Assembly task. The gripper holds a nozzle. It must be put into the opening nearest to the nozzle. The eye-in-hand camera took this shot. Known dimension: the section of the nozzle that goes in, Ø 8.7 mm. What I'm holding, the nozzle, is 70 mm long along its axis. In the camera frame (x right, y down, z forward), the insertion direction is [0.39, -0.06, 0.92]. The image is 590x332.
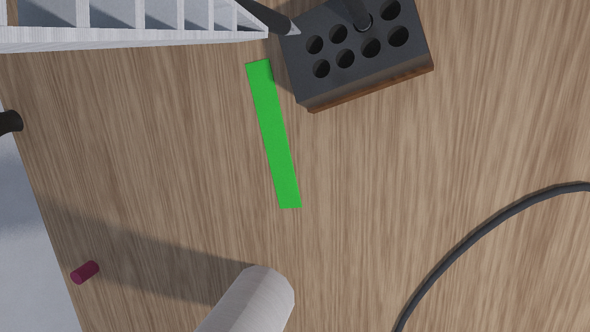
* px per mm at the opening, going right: 1.6
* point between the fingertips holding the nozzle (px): (252, 15)
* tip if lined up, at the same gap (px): (300, 32)
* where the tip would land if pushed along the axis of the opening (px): (313, 44)
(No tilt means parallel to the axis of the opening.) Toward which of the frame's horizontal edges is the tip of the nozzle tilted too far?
Toward the top edge
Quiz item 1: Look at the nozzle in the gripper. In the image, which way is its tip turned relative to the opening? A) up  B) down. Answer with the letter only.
A
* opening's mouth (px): (314, 44)
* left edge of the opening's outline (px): (305, 45)
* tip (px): (299, 32)
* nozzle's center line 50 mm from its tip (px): (253, 13)
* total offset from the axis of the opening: 0.7 mm
